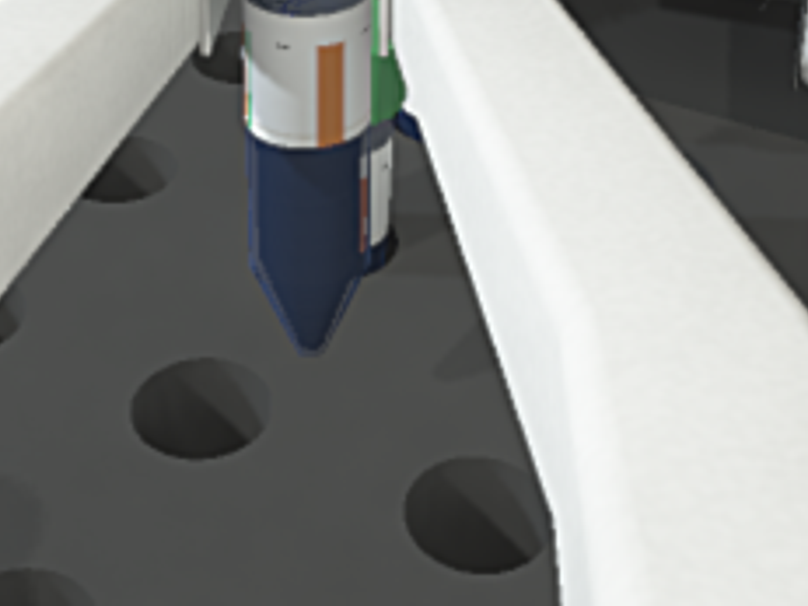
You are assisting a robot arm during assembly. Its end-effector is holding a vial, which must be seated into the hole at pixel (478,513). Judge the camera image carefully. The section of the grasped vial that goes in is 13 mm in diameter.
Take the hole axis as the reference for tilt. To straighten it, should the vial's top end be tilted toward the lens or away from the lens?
Toward the lens, 2 degrees.
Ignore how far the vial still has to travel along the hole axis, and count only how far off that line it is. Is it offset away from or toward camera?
Away
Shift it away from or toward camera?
Toward
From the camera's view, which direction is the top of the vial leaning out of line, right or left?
Left
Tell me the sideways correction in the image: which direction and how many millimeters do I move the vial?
Right, 19.4 mm
